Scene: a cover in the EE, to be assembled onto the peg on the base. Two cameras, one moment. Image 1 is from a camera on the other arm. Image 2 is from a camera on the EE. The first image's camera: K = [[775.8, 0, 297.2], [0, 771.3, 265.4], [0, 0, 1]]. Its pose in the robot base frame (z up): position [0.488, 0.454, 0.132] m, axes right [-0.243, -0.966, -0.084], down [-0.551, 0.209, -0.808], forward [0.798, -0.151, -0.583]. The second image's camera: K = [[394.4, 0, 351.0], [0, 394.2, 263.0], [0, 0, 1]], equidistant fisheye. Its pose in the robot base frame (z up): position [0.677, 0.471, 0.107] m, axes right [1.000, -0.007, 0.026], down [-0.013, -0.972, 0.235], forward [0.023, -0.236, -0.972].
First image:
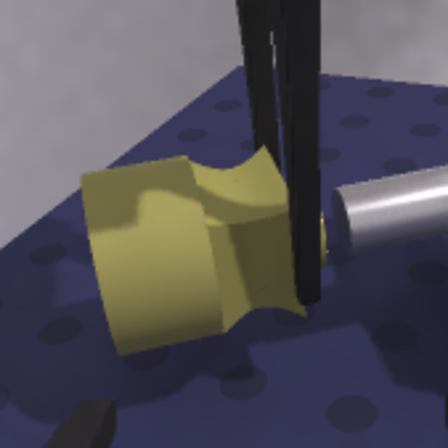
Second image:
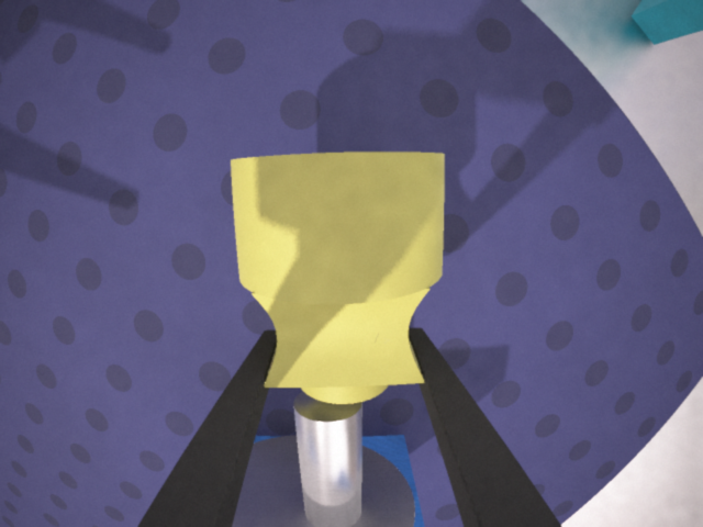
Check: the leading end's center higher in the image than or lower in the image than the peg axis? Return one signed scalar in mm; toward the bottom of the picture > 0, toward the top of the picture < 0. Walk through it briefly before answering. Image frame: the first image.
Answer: Leading end at (313, 223), peg at (341, 221)
Gap along the axis ≈ 7.1 mm
Pushed straight on, it lands at (336, 218)
Its miss has a component of 4.0 px toward the top of the picture
Scale that way ≈ 3.38 px/mm
Offset = 4.0 / 3.38 = 1.2 mm
Answer: -1.2
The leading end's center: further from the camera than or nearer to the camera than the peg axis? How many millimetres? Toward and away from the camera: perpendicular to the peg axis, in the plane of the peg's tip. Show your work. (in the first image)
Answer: The first image: leading end at (313, 223), peg at (341, 221)
The second image: leading end at (344, 378), peg at (327, 402)
Let g be the gap along the axis, d the offset away from the first image's camera, and s the offset downward in the first image
s ≈ -1.2 mm
In the first image it looks 8.1 mm out along the axis: 0.98 g + 0.22 d = 8.1
In the second image it looks 5.1 mm across the axis (right is positive): 0.86 d - 0.51 s = 5.1
Solving: g = 7.1 mm, d = 5.2 mm
Answer: Further, 5.2 mm
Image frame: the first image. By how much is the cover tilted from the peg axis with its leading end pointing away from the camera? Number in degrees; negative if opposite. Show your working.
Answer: If it were straight, the cover would be seen about 80° from end-on
It's seen about 78° from end-on
Its tail end leans 80 - 78 = 2° nearer to the camera, so its leading end points further from the camera
Answer: 2
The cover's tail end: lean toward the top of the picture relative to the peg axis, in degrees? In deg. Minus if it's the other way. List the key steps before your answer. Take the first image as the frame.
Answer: Leading end at (313, 223)
50 mm back along its center line: (145, 256)
If it were straight, that would be at (146, 258)
The difference has a component of 1.8 px toward the top of the picture
At about 3.48 px/mm, that's 1.8 / 3.48 = 0.5 mm
Its tail end leans asin(0.5 / 50) = 1° that way, so its leading end points toward the bottom of the picture
Answer: 1
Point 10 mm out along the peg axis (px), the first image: (308, 228)
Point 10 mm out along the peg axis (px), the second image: (326, 373)
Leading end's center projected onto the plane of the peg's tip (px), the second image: (344, 398)
